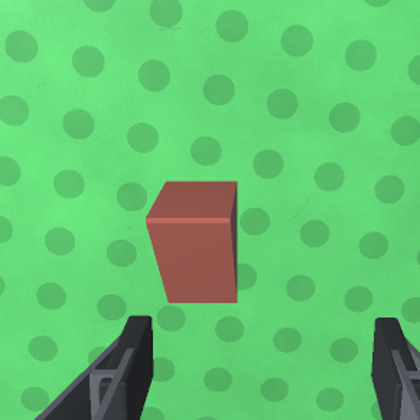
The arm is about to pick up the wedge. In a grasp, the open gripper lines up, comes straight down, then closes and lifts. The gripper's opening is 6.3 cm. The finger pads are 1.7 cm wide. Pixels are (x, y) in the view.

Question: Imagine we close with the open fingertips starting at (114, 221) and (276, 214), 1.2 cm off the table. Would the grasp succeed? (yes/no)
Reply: yes
